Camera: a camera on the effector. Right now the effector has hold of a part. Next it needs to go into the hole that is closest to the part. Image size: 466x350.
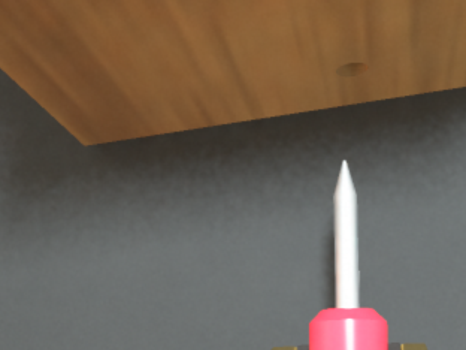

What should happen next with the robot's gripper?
Tilt the part's rear end 7° right, pivoting on its tip. Shift the part 3.6 mm right and 4.9 mm to the far side. Then slide it straight in.

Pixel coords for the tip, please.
(344, 161)

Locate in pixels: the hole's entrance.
(351, 69)

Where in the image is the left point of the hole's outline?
(336, 72)

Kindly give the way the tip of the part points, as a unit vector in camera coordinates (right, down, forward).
[-0.02, -1.00, 0.08]

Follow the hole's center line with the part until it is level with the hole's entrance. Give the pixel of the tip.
(328, 60)
